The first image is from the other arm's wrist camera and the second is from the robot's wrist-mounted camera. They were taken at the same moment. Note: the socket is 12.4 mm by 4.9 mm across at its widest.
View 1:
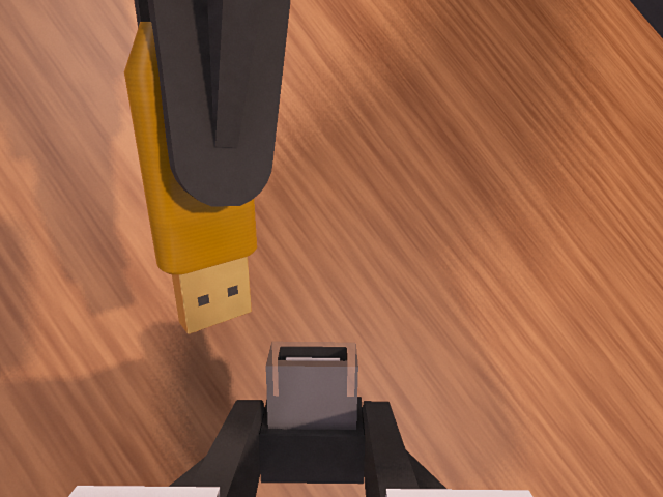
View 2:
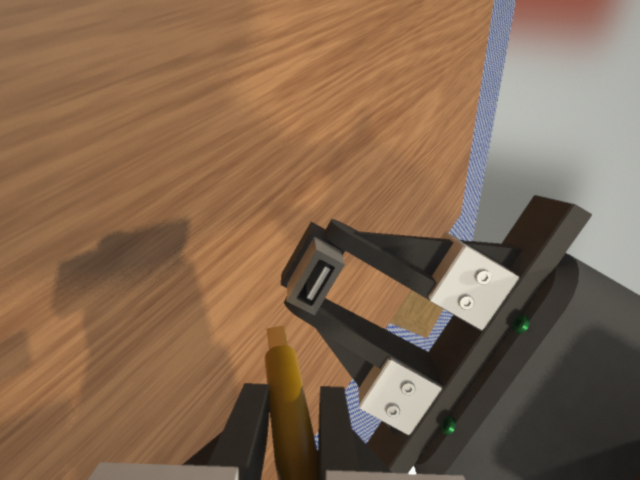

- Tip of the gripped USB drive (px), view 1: [216, 317]
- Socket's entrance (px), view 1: [313, 353]
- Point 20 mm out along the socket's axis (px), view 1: [312, 247]
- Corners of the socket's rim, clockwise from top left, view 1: [280, 346], [346, 346], [347, 361], [277, 360]
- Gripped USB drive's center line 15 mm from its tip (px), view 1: [207, 241]
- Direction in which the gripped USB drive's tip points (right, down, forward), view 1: [-0.01, 0.90, 0.43]
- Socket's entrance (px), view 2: [315, 283]
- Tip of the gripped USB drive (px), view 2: [278, 347]
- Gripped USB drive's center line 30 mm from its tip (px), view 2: [292, 434]
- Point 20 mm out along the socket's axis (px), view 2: [319, 316]
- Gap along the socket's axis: 6.4 mm
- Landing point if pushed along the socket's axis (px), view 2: [279, 335]
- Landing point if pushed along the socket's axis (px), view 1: [218, 349]

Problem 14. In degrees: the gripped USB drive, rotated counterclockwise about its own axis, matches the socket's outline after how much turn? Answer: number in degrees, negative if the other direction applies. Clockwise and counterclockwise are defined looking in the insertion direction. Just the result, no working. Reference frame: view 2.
-36.4

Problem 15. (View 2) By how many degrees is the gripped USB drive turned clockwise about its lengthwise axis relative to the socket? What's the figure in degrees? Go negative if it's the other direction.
-36.4

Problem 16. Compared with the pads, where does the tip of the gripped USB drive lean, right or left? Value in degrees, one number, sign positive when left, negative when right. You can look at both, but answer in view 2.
+10.3

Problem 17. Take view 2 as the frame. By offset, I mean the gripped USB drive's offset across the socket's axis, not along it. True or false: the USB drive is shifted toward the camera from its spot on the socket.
False

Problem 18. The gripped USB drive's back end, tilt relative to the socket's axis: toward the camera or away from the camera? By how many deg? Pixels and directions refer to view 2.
Away, 3.6 degrees

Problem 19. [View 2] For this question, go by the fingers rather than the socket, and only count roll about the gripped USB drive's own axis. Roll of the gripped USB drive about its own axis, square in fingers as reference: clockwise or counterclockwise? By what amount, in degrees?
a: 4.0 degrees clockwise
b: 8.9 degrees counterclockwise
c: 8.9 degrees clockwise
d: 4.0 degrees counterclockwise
b

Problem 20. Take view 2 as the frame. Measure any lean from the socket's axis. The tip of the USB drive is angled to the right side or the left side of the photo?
It is angled to the left side.

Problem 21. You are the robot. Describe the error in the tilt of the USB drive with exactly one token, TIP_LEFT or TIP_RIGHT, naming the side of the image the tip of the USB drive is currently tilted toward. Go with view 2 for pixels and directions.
TIP_LEFT
